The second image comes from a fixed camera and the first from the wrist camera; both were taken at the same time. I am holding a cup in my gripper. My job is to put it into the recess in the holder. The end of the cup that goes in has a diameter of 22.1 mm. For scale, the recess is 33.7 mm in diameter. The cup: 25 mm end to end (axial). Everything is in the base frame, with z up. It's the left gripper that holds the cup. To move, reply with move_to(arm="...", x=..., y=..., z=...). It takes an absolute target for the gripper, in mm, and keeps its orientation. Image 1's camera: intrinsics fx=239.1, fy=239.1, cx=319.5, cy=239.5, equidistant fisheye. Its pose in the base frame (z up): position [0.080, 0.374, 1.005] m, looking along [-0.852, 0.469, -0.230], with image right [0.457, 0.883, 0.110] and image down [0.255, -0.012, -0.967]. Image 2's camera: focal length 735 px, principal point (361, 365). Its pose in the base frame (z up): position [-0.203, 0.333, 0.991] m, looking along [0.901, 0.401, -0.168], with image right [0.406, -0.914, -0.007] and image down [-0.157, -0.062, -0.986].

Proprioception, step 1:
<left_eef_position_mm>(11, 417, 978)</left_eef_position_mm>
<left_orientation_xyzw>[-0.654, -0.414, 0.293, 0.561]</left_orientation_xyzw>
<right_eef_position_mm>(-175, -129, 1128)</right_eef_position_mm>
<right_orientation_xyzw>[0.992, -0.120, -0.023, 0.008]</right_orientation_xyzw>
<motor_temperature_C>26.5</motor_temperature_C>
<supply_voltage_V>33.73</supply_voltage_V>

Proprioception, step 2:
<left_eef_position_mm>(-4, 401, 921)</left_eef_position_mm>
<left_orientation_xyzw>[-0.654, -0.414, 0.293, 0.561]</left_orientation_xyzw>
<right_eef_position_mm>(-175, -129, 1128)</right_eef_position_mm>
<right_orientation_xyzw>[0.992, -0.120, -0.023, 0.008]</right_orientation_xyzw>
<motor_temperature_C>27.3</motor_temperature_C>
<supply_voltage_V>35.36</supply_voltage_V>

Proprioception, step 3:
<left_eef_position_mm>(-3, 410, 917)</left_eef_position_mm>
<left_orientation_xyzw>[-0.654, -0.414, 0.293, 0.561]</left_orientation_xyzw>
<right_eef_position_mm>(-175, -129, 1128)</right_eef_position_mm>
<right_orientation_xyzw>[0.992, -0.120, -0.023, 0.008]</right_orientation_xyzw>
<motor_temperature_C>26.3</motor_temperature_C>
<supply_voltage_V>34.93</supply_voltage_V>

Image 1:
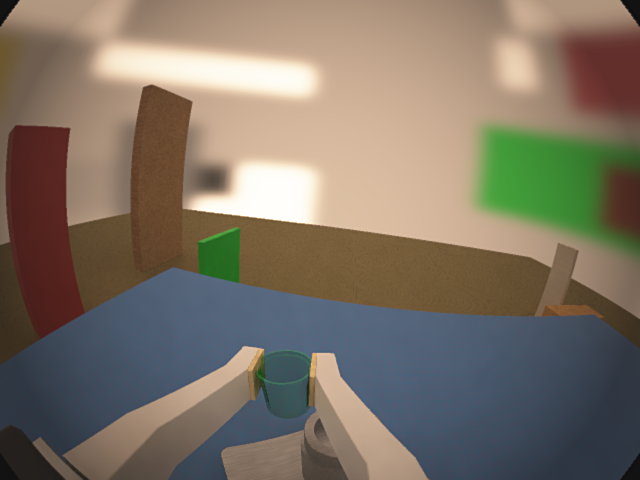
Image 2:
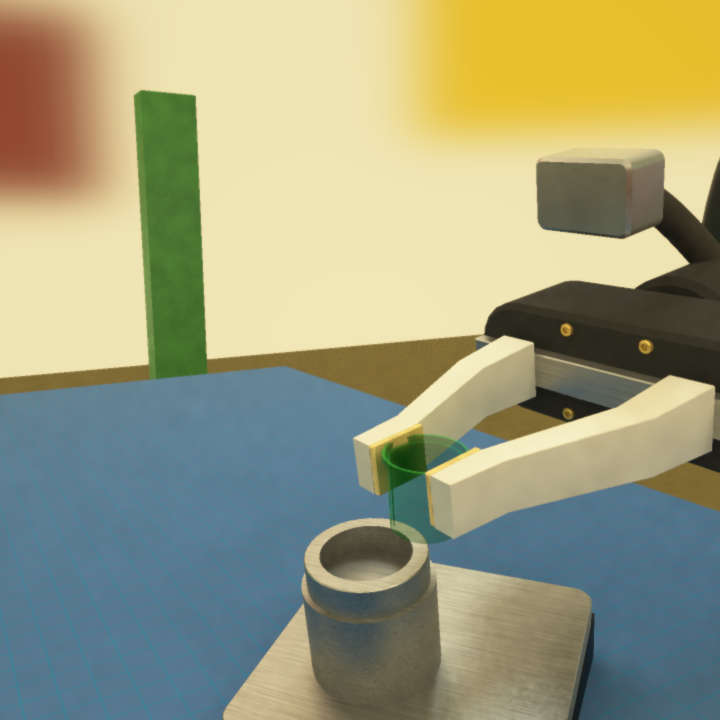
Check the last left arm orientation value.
[-0.654, -0.414, 0.293, 0.561]
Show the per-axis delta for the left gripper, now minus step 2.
(1, 9, -4)
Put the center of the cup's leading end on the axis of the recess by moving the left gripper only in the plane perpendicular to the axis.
move_to(arm="left", x=8, y=437, z=919)
